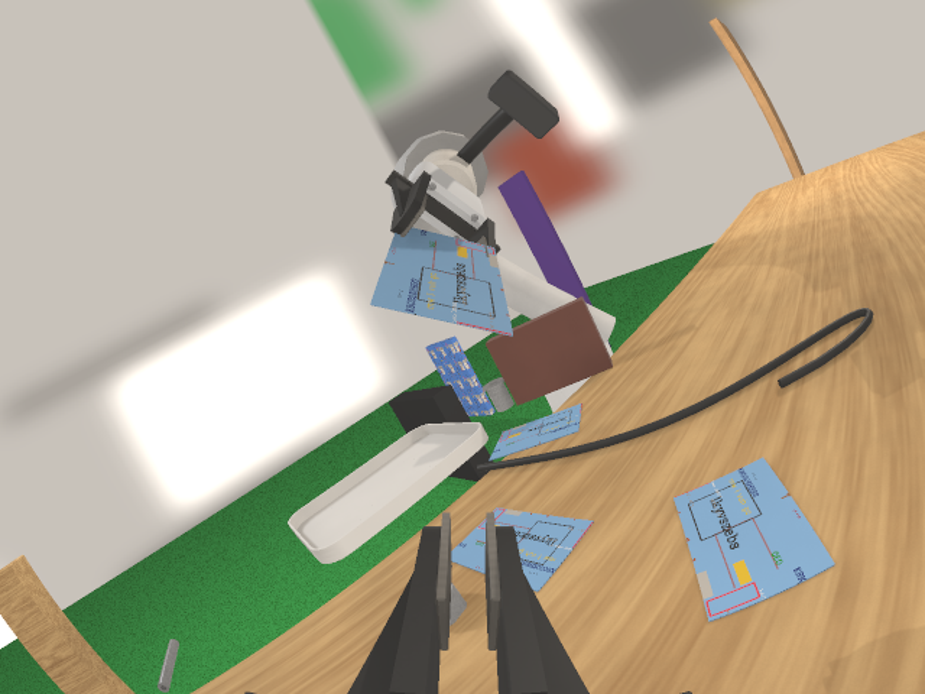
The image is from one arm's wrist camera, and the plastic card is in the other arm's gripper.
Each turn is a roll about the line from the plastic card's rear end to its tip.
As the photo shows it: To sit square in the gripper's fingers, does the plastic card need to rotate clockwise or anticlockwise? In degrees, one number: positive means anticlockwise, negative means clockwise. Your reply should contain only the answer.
-23
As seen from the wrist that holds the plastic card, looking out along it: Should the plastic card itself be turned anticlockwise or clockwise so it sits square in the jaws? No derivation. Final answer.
anticlockwise
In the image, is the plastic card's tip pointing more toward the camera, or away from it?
toward
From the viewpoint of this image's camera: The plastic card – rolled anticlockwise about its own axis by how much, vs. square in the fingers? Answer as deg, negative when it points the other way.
23
